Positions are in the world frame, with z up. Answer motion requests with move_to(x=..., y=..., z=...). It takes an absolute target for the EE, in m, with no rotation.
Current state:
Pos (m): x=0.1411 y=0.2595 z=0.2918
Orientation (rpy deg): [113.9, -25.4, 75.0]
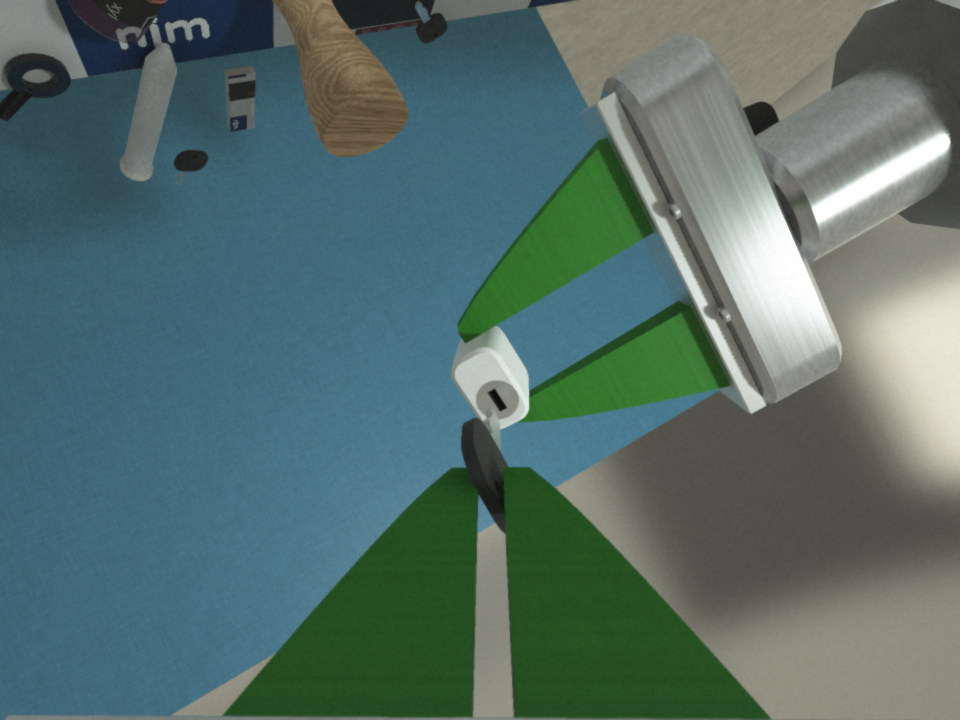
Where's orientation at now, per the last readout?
[113.9, -25.4, 75.0]
